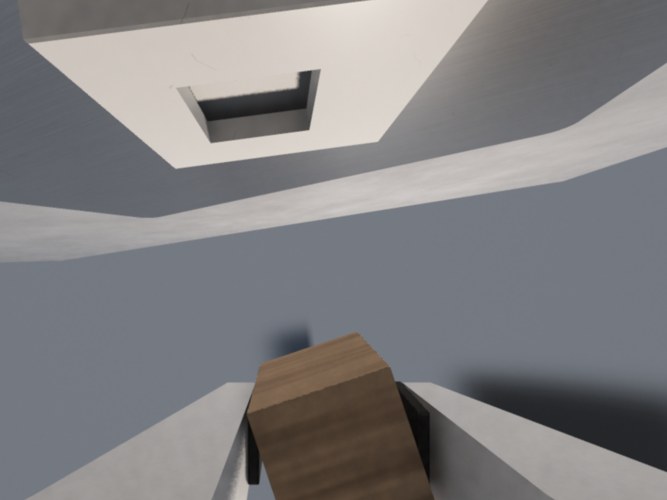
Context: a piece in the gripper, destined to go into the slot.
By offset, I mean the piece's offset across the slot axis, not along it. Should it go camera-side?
No.
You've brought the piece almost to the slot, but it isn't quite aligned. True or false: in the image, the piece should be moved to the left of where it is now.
True
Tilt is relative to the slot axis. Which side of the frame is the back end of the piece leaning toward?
Right
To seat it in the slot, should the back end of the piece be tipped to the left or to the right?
left
